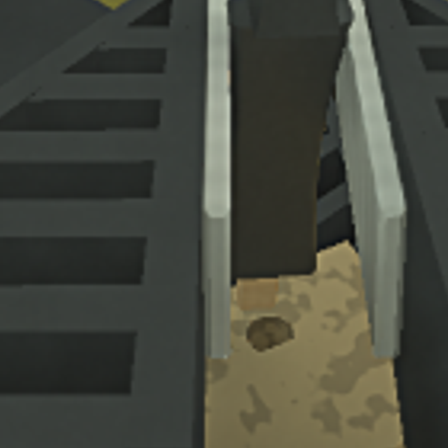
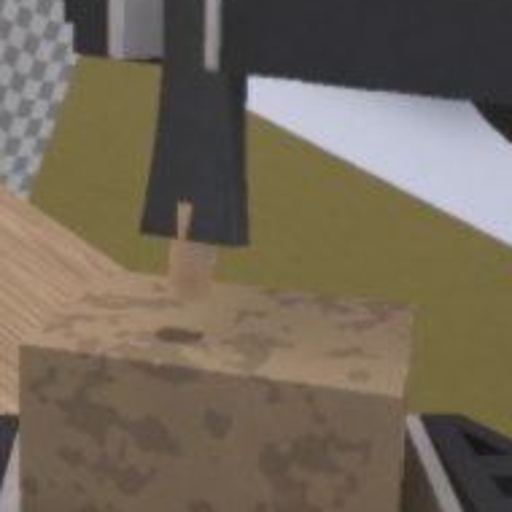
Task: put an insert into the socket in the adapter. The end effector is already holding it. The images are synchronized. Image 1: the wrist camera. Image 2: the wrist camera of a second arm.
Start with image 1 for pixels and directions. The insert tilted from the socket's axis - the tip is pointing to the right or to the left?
Left
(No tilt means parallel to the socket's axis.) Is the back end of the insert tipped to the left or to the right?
right
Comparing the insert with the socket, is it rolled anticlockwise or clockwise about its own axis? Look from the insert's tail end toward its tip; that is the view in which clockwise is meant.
Clockwise
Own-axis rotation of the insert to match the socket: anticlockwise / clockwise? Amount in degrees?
Anticlockwise, 18 degrees
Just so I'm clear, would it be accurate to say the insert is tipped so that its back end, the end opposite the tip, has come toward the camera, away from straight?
Yes
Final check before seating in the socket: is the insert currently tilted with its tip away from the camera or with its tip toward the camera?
It is tilted with its tip 8° away from the camera.
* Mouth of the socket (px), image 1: [270, 333]
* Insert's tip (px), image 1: [255, 298]
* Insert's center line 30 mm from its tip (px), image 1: [286, 39]
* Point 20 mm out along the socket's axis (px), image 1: [271, 145]
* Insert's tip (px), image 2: [189, 298]
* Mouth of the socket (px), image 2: [179, 333]
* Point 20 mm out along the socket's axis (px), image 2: [184, 102]
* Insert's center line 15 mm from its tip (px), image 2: [201, 120]
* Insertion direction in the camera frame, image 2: [-0.02, 0.99, 0.15]
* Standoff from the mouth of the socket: 4 mm
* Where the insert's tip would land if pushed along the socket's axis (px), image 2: [188, 338]
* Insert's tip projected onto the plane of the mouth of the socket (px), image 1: [255, 330]
